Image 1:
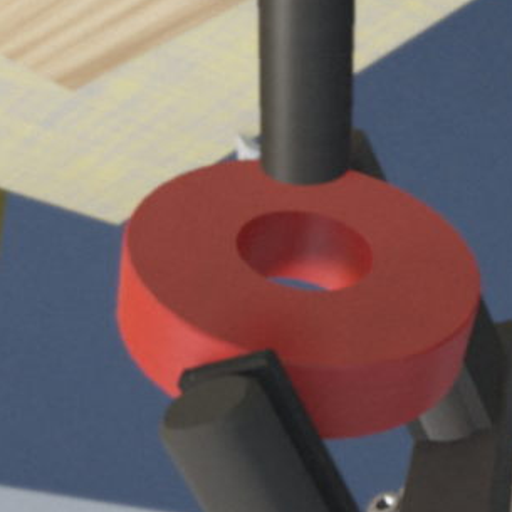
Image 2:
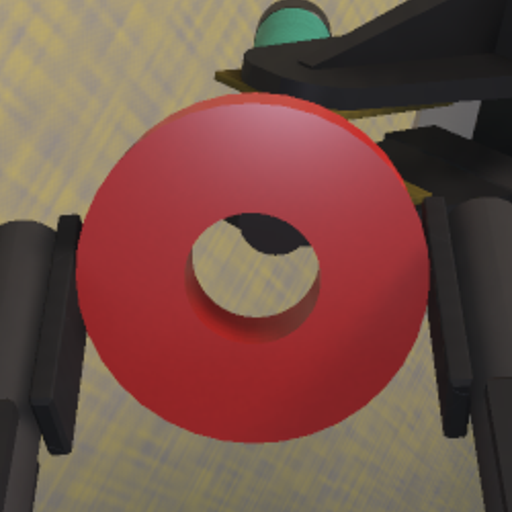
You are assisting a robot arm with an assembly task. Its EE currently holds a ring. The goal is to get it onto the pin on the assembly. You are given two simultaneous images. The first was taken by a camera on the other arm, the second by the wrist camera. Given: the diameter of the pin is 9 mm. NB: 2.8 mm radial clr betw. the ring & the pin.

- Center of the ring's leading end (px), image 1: (304, 248)
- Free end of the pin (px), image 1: (305, 162)
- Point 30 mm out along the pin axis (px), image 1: (303, 396)
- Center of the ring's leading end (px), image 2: (255, 256)
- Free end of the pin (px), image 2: (275, 222)
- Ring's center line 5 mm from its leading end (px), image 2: (254, 268)
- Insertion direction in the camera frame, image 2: [0.03, -0.36, 0.93]
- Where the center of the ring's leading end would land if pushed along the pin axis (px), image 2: (260, 219)
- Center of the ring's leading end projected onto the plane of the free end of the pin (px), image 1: (305, 154)
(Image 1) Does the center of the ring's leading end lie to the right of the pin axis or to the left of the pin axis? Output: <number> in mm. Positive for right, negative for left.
0.0
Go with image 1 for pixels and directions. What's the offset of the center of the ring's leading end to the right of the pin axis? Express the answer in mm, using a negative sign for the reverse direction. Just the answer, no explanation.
0.0
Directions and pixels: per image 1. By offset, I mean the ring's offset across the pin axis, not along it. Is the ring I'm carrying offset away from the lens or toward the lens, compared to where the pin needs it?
It's offset away from the lens.
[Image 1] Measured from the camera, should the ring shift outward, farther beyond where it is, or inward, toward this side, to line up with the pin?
Inward
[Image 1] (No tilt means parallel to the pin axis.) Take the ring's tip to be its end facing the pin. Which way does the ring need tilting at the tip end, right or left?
Left
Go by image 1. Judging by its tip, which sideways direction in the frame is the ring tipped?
Right
